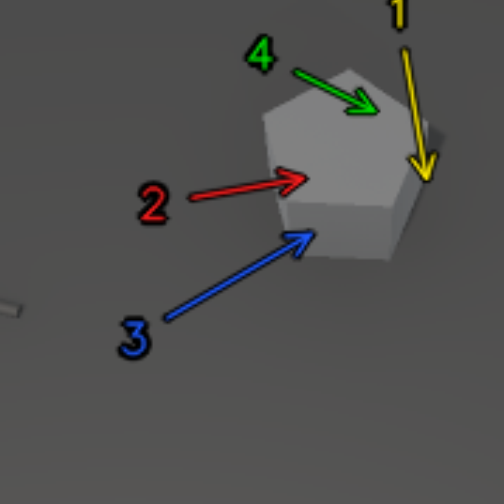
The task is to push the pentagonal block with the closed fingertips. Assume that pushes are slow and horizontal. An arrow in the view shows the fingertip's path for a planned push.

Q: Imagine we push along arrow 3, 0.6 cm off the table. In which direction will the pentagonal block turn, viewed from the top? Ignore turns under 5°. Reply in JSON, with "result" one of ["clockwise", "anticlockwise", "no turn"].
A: {"result": "anticlockwise"}
